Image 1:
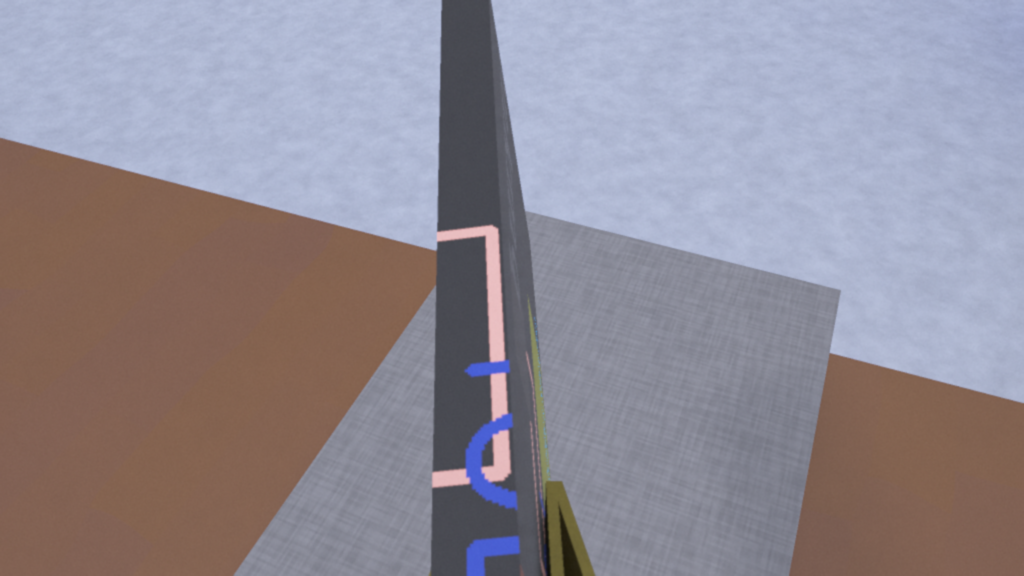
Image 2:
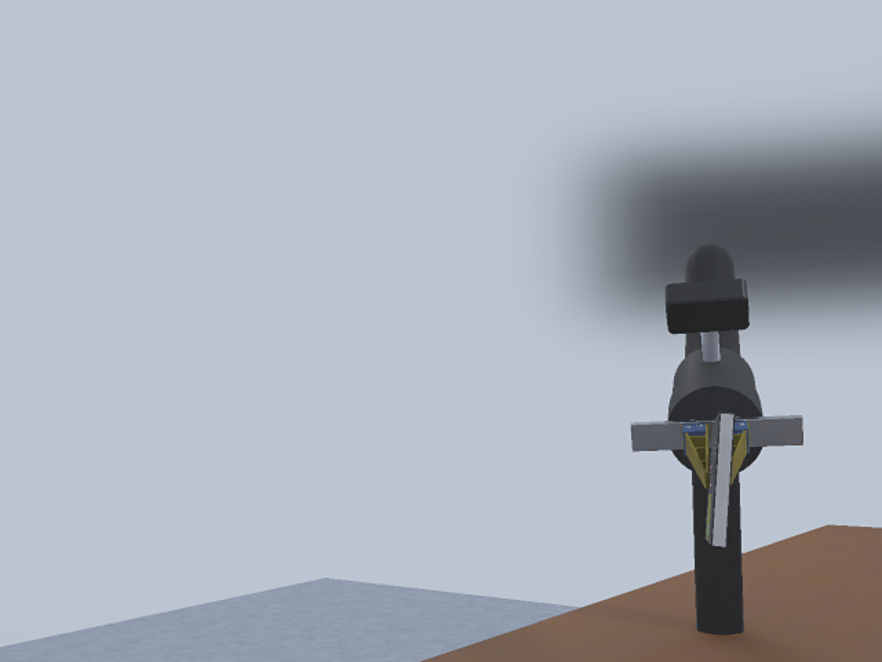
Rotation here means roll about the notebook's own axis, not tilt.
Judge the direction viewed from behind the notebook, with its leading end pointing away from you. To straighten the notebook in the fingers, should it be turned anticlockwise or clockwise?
Clockwise
